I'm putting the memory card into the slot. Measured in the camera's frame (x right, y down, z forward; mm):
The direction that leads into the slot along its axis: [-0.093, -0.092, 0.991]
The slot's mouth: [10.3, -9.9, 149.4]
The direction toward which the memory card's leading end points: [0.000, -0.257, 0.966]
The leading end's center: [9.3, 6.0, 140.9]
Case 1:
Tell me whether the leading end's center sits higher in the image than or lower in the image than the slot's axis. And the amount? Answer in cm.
lower, 1.5 cm
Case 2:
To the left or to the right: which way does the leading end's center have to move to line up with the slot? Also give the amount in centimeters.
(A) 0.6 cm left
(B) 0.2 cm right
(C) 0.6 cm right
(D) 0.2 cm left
B
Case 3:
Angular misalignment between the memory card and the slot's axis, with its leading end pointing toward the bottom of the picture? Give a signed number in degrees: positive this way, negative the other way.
-10
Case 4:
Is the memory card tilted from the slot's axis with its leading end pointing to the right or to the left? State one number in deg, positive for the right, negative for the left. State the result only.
+5
